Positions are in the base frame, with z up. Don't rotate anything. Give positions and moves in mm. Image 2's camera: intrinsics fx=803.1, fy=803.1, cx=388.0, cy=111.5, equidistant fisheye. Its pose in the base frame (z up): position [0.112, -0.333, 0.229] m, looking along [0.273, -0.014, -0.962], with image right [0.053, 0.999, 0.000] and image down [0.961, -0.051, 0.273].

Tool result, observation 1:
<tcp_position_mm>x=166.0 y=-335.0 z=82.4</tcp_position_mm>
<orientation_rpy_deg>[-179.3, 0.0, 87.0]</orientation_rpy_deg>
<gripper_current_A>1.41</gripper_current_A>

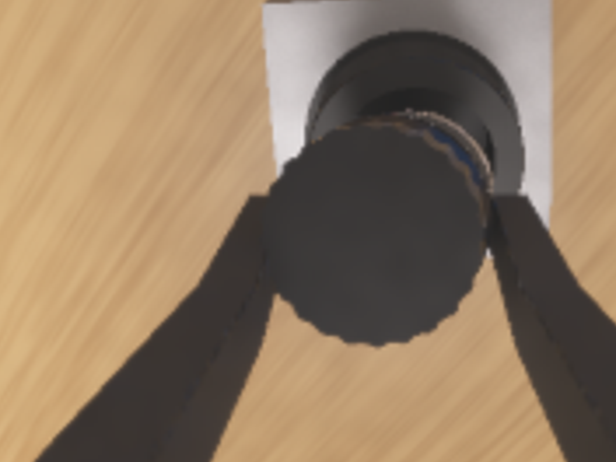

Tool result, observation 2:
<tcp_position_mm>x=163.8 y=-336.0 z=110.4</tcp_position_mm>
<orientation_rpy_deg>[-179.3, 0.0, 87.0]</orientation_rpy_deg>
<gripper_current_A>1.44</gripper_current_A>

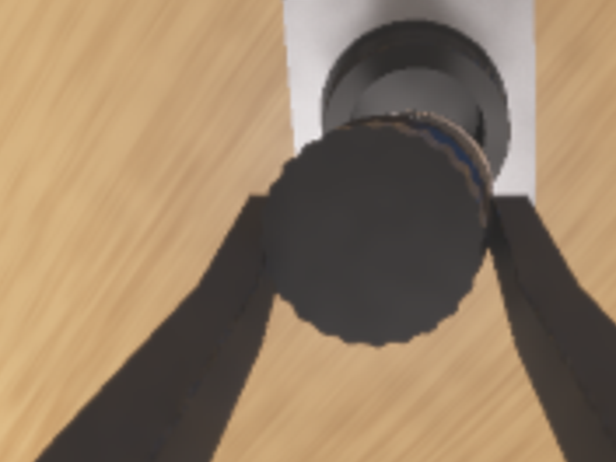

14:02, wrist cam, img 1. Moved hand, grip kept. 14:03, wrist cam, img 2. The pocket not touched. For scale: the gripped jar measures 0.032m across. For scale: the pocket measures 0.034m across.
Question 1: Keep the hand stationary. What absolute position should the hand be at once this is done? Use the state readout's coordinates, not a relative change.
x=163.8 y=-336.0 z=110.4
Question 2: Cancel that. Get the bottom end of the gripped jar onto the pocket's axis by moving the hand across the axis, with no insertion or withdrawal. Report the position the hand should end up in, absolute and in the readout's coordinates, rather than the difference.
x=163.6 y=-334.5 z=110.4
